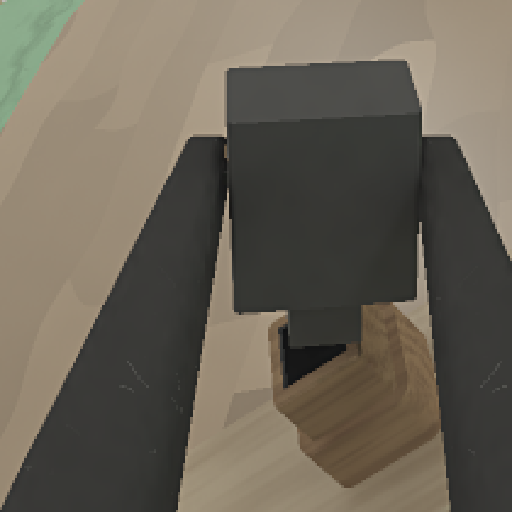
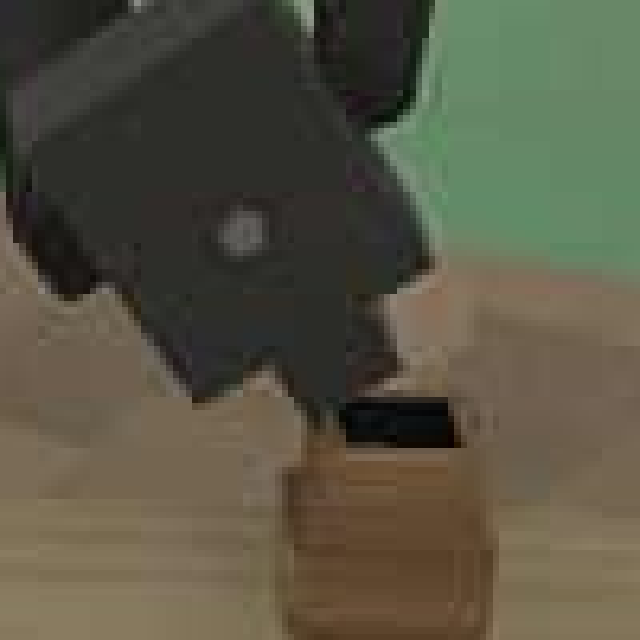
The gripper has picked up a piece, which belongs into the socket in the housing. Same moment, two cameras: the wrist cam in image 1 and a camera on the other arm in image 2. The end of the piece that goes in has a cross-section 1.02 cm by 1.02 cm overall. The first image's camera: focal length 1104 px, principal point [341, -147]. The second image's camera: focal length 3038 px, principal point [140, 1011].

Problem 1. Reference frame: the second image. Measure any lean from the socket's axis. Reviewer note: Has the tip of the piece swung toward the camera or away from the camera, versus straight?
The tip has swung 11° away from the camera.
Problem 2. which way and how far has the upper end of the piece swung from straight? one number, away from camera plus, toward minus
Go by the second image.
-11°
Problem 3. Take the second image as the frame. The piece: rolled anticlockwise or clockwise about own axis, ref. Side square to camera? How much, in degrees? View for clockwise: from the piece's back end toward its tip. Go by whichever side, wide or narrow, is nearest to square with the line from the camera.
Can't tell exactly from this view: somewhere between 18° clockwise and 10° anticlockwise. A closer look or another angle would help.
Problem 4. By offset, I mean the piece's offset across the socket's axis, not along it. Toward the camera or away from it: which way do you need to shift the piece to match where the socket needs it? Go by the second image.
Toward
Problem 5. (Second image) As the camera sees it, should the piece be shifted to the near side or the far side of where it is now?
the near side
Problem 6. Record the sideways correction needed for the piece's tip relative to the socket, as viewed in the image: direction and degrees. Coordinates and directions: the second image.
Left, 35°
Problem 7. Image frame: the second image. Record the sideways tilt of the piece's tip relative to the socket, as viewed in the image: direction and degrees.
Right, 35°
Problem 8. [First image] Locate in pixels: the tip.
[322, 320]
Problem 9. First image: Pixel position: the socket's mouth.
[311, 338]
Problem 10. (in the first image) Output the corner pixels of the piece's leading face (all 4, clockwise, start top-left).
[287, 298], [352, 294], [359, 342], [290, 347]
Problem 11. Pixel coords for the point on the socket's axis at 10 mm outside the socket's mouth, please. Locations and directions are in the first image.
[270, 300]
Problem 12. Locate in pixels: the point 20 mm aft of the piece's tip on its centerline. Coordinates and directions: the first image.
[321, 203]
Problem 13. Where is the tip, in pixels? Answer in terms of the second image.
[351, 372]
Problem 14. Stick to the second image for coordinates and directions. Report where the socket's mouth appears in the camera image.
[397, 421]
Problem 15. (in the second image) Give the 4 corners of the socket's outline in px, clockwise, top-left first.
[336, 396], [445, 400], [459, 446], [346, 443]
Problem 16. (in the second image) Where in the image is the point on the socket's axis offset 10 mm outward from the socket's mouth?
[408, 320]
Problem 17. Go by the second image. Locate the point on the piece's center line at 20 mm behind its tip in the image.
[240, 205]
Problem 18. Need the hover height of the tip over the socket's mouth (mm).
3.8
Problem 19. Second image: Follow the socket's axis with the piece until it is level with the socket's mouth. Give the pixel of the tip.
[347, 410]
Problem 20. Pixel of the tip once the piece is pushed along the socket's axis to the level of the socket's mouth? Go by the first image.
[337, 334]
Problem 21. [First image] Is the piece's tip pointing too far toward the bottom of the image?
Yes
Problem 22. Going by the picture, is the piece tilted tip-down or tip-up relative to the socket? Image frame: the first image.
tip-down
